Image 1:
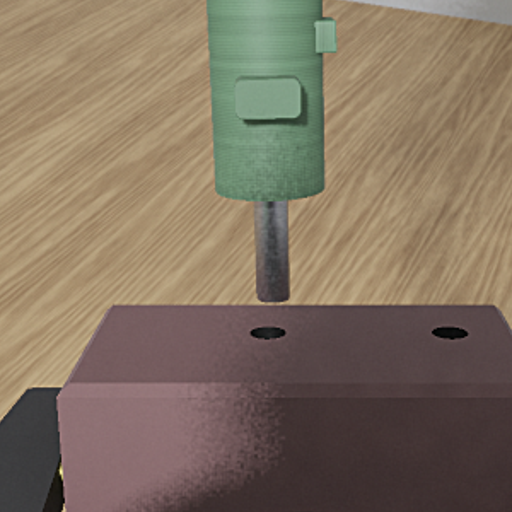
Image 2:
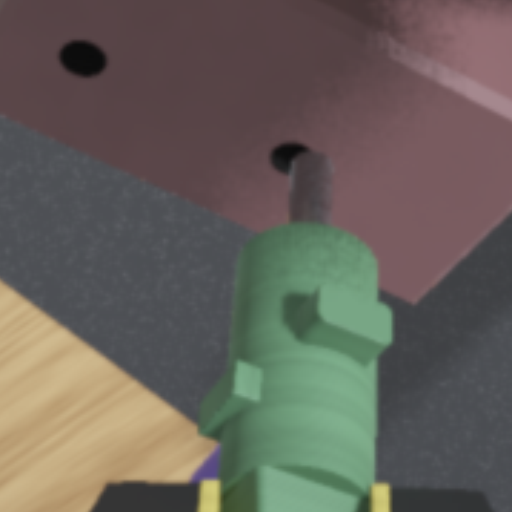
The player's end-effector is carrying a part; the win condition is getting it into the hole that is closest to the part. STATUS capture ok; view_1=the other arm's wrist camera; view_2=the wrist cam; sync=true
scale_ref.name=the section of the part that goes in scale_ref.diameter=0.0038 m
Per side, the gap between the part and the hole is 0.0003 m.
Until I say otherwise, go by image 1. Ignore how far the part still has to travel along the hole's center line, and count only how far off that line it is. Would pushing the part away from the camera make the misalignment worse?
No
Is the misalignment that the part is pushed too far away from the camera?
No
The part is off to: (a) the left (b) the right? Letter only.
b
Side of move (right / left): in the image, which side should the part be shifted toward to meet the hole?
Left
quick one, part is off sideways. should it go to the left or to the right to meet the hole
to the left
